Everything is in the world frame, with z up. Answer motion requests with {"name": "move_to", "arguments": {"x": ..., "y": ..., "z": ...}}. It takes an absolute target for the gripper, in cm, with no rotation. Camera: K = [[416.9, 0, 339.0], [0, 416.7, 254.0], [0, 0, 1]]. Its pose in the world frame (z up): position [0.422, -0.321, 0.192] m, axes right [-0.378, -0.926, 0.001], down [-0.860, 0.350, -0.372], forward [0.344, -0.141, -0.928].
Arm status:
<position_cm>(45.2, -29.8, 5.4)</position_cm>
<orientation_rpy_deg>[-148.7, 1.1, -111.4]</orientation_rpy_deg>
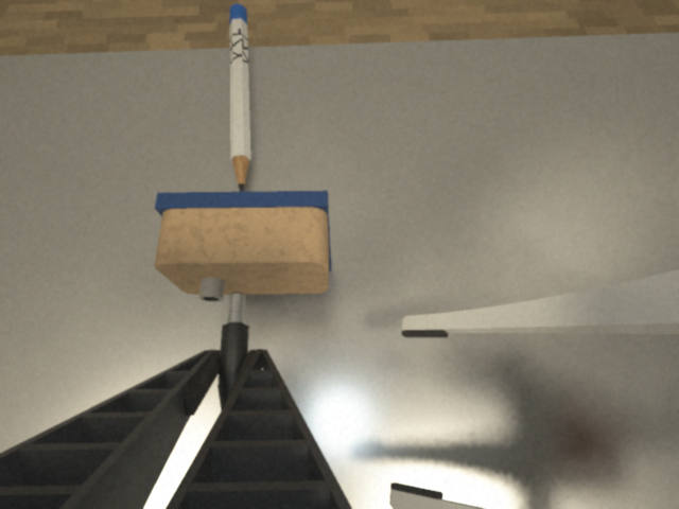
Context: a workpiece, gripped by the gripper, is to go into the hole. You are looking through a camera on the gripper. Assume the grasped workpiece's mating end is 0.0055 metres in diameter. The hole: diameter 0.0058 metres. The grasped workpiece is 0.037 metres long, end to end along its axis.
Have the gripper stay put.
{"name": "move_to", "arguments": {"x": 45.2, "y": -29.8, "z": 5.4}}
